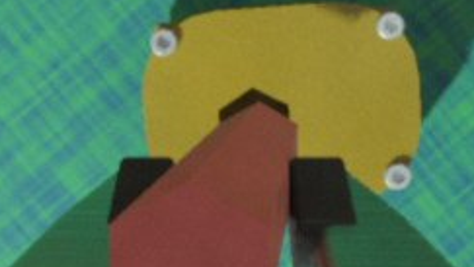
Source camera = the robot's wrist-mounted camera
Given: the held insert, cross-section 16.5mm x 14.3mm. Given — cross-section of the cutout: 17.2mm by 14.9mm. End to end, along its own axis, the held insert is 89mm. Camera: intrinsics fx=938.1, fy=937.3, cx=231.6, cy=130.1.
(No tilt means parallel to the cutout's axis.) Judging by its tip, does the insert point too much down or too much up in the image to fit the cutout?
down

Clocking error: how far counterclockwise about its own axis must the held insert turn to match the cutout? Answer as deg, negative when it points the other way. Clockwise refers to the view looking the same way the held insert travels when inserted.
+4

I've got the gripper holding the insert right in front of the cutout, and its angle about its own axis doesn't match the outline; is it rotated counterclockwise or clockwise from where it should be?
It's rotated 4° clockwise from where it should be.

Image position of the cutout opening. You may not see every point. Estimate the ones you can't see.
[255, 128]

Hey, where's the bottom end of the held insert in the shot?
[258, 146]

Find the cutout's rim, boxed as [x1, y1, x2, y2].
[218, 89, 291, 166]

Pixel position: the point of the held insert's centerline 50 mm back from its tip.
[231, 194]

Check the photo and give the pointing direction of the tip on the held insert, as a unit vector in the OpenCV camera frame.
[0.10, -0.11, 0.99]

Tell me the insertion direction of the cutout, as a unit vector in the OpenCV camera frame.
[0.00, -0.14, 0.99]

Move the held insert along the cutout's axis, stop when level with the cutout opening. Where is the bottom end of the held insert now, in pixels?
[255, 127]

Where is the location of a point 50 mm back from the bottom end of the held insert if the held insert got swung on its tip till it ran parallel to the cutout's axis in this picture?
[268, 207]

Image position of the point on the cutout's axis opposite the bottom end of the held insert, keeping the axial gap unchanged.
[258, 147]
